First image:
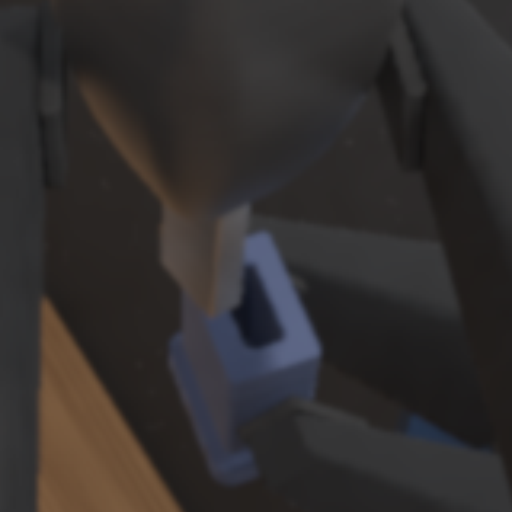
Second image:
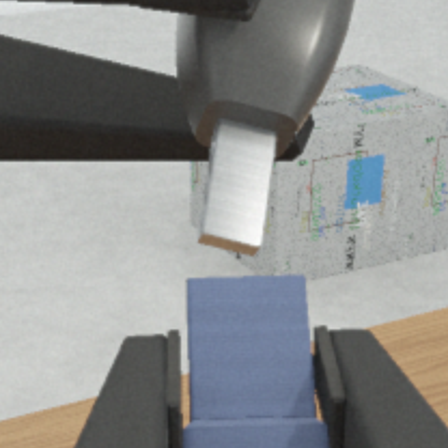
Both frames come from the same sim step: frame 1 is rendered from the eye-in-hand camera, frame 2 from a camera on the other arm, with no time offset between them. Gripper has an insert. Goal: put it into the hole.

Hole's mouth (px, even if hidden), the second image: (244, 296)
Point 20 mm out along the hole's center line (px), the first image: (256, 213)
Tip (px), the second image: (228, 244)

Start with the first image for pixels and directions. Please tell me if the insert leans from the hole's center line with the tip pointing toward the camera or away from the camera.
Toward

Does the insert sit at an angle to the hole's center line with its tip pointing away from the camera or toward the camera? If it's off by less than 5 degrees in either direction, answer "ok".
Toward

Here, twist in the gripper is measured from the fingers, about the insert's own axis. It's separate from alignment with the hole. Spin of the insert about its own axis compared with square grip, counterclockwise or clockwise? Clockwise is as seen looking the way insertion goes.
Counterclockwise
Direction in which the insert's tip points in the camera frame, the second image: [-0.14, 0.93, -0.33]
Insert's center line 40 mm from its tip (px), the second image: (262, 15)

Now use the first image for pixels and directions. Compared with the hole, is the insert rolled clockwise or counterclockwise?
Counterclockwise

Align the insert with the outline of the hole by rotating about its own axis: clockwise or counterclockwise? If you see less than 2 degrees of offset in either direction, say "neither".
Clockwise
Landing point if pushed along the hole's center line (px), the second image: (232, 319)
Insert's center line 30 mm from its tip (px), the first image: (215, 66)
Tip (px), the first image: (199, 282)
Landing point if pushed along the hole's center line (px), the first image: (198, 335)

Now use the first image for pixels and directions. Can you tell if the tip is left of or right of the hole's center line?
Left
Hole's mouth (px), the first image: (249, 305)
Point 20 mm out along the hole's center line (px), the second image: (237, 173)

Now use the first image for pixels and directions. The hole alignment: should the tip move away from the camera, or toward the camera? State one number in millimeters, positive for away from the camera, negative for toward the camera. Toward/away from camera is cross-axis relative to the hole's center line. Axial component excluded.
3.8

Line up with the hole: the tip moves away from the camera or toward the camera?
Away
